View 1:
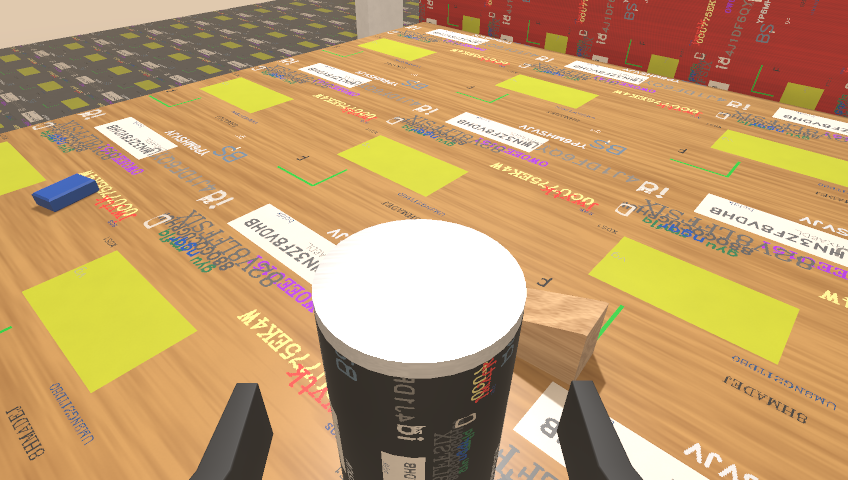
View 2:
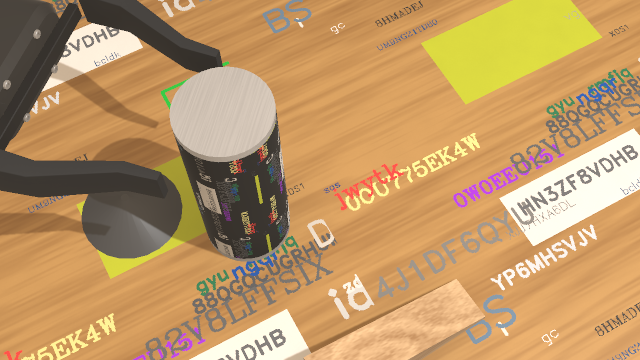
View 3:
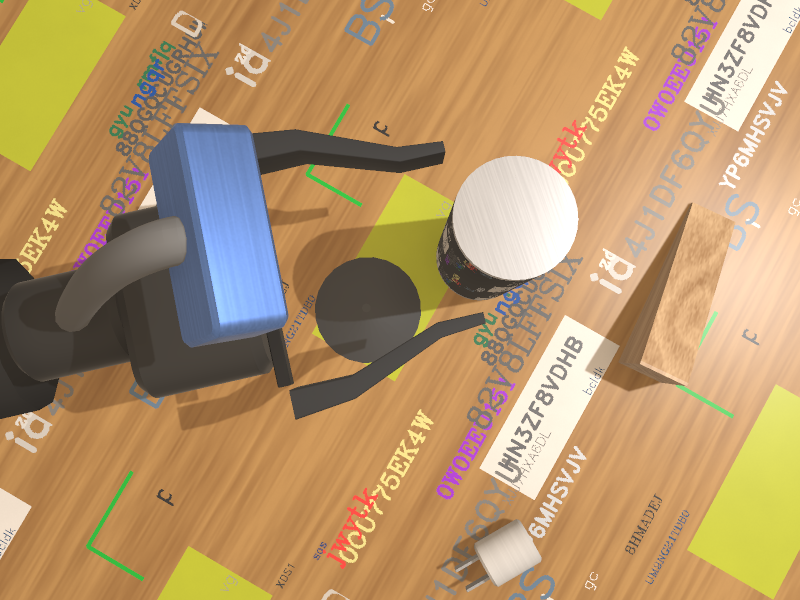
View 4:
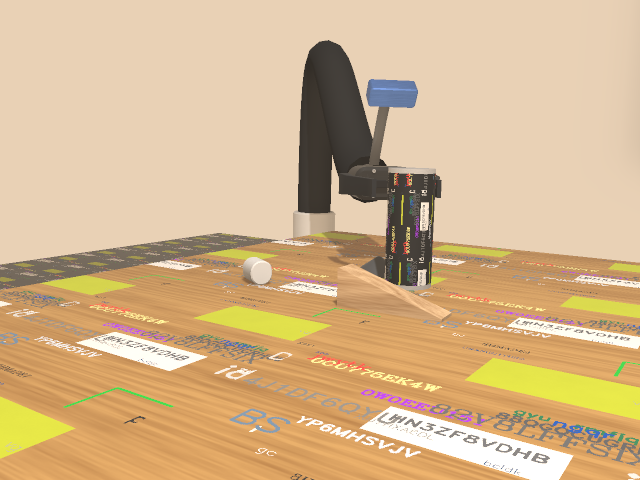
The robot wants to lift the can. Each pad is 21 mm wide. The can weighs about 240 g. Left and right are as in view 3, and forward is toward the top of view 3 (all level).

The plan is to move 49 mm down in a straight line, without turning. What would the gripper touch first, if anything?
Nothing
